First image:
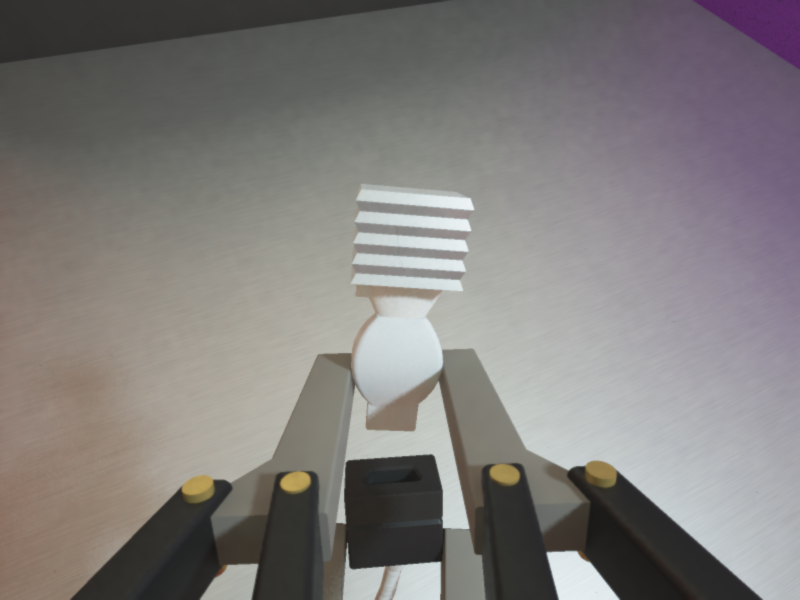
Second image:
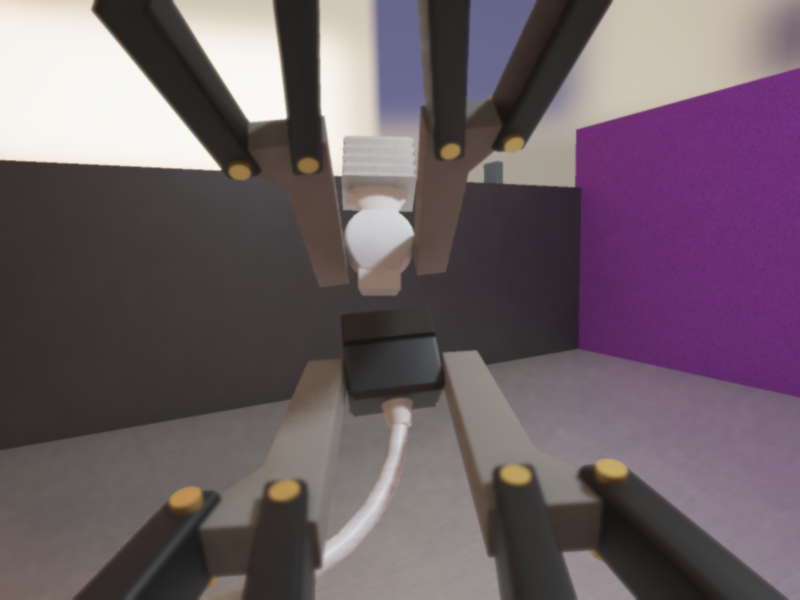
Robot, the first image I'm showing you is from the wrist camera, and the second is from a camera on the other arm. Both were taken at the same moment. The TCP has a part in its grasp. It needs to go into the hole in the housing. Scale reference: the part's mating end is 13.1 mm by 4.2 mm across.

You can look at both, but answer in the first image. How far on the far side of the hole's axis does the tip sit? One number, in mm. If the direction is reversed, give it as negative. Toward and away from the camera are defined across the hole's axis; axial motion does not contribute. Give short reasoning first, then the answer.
The first image: tip at x=390, y=426, hole at x=391, y=474
The second image: tip at x=379, y=292, hole at x=384, y=323
Let g be the gap along the axis, d the offset away from the first image's camera, and s the offset to the right in the first image
s ≈ 0.0 mm
In the first image it looks 11.9 mm out along the axis: 0.79 g + 0.61 d = 11.9
In the second image it looks 9.6 mm out along the axis: 0.88 g - 0.47 d - 0.03 s = 9.6
Solving: g = 12.6 mm, d = 3.2 mm
Final answer: 3.2
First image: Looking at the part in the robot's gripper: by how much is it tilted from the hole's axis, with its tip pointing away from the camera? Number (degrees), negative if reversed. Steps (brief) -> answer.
If it were straight, the part would be seen about 58° from end-on
It's seen about 58° from end-on
Its tail end leans 58 - 58 = 0°
Final answer: 0
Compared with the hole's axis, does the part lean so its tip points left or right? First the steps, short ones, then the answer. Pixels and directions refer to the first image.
Tip at x=390, y=426
50 mm back along its center line: x=408, y=238
If it were straight, that would be at x=382, y=237
The difference has a component of 25.5 px right
At about 4.32 px/mm, that's 25.5 / 4.32 = 5.9 mm
Its tail end leans asin(5.9 / 50) = 7° that way, so its tip points left
Final answer: left
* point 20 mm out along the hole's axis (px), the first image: x=389, y=407
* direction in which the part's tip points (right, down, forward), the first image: [-0.09, 0.95, 0.29]
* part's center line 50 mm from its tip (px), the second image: x=378, y=174
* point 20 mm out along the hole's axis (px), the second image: x=376, y=266
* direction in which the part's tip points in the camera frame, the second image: [0.03, 0.85, -0.52]
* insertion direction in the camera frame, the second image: [0.15, 0.85, -0.51]
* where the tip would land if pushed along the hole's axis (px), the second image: x=384, y=328
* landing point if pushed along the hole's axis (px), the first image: x=391, y=467
